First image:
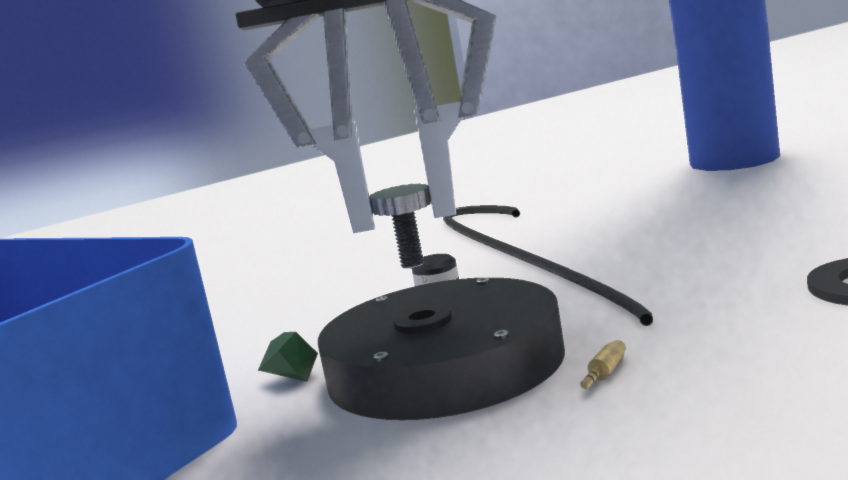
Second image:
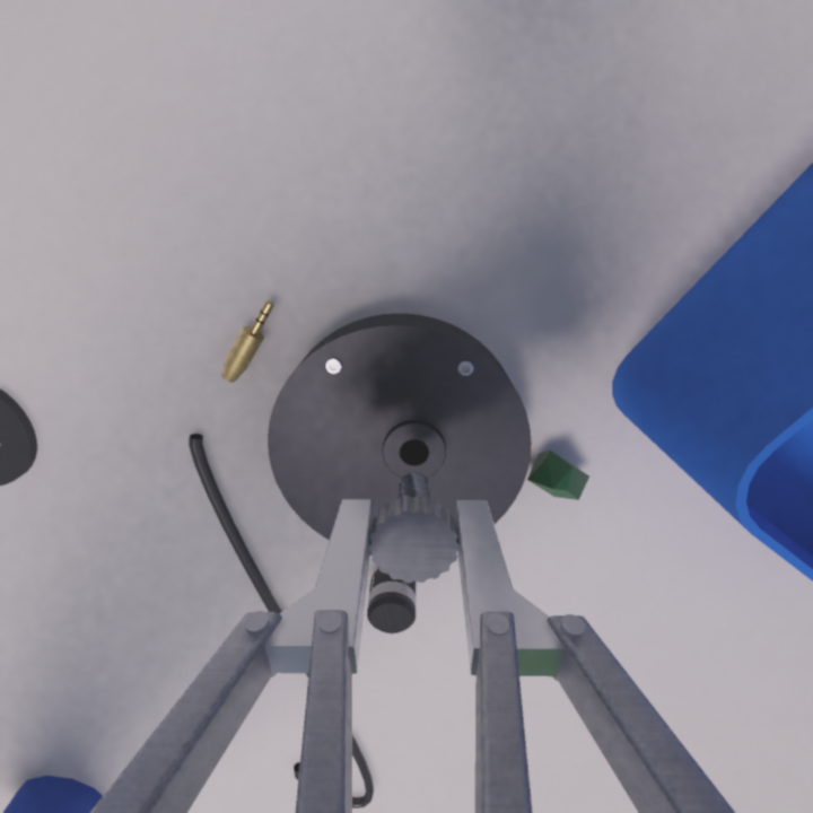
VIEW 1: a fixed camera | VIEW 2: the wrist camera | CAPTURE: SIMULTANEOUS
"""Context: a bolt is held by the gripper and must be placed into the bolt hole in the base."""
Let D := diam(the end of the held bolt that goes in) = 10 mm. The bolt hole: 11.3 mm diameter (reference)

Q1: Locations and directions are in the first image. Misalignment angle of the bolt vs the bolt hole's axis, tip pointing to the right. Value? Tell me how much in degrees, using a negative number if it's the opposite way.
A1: 0
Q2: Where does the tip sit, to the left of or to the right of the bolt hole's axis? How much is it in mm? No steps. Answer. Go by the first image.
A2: 0.0 mm
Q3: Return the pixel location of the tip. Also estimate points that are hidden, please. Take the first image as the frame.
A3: [412, 265]
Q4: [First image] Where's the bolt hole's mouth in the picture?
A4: [421, 314]
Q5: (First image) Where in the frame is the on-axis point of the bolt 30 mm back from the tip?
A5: [399, 193]
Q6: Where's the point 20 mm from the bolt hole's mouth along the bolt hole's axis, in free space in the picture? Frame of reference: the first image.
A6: [413, 268]
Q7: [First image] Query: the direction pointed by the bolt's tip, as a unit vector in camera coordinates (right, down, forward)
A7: [0.17, 0.95, 0.25]
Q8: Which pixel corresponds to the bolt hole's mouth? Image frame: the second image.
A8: [414, 452]
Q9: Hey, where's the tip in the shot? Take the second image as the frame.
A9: [414, 484]
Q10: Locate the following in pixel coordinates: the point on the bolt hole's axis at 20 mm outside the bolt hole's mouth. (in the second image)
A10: [414, 482]
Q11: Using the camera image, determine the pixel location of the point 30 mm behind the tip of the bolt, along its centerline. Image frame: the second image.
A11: [414, 545]
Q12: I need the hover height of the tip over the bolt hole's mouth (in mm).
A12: 21.6 mm
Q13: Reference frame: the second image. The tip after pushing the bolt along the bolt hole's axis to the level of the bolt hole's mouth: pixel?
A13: [414, 452]
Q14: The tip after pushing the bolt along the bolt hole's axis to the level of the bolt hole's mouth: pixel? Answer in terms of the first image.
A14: [421, 315]
